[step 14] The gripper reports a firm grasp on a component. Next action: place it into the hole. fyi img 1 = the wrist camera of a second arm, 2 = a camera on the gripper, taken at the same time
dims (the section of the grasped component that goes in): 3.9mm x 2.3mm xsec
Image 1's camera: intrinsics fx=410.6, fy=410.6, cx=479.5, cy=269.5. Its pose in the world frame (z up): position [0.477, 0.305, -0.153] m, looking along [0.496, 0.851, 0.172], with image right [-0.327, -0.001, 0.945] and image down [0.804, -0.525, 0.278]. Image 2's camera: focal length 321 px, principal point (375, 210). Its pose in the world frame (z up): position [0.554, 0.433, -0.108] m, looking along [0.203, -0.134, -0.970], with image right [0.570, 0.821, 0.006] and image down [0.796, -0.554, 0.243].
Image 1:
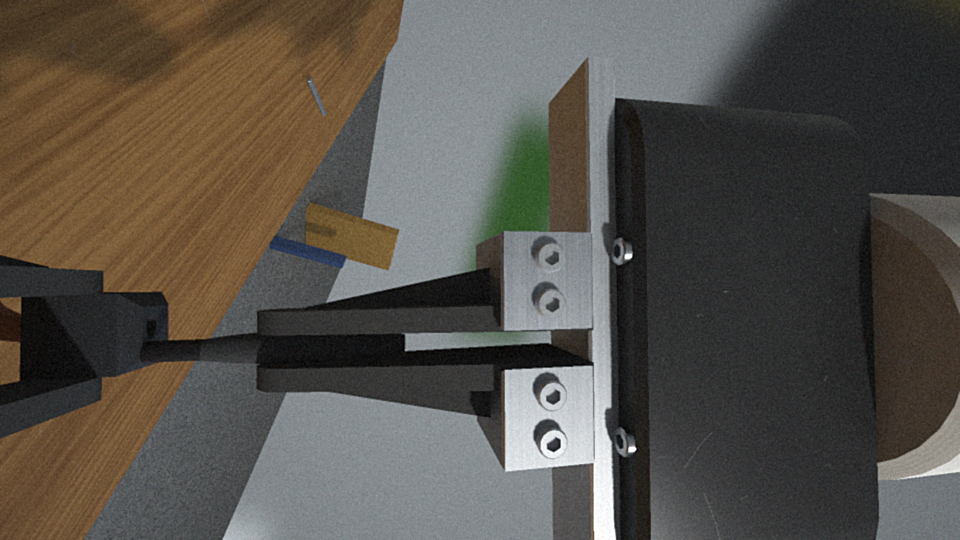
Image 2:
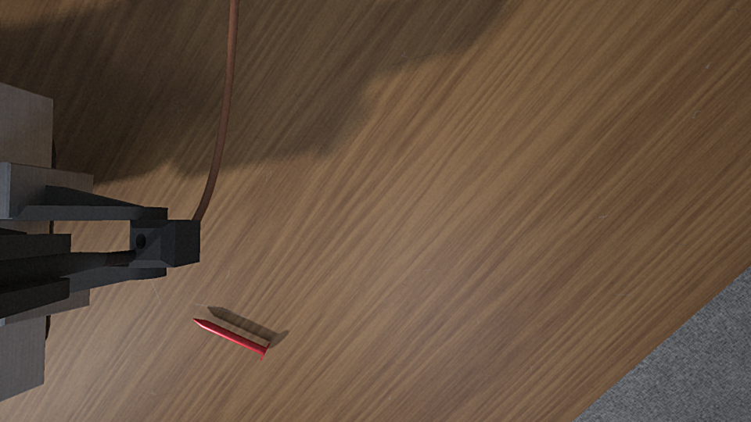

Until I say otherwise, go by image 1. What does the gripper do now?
Swing the component's tail end 3° to the far side, pivoting on its tip. Twist it 26° counterclockwise, as seen from its tail end. Shift the component 4.4 mm toward the top of the picture and 1.7 mm to the far side. Then push it straight in.
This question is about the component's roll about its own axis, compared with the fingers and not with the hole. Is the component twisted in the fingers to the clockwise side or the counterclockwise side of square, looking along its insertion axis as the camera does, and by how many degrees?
the clockwise side, 26 degrees
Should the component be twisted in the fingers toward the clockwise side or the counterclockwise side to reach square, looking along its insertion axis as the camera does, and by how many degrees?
the counterclockwise side, 26 degrees
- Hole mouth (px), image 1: (151, 326)
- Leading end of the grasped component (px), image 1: (144, 351)
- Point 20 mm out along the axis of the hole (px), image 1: (270, 323)
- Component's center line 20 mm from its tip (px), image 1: (266, 347)
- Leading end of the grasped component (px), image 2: (131, 256)
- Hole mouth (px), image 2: (140, 241)
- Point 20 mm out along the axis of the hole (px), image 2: (74, 246)
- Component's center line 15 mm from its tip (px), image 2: (80, 262)
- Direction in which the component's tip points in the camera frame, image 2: [0.04, 0.05, 1.00]
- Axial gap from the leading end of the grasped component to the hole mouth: 0.2 mm
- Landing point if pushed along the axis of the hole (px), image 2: (132, 256)
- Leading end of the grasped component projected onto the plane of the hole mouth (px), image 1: (143, 351)
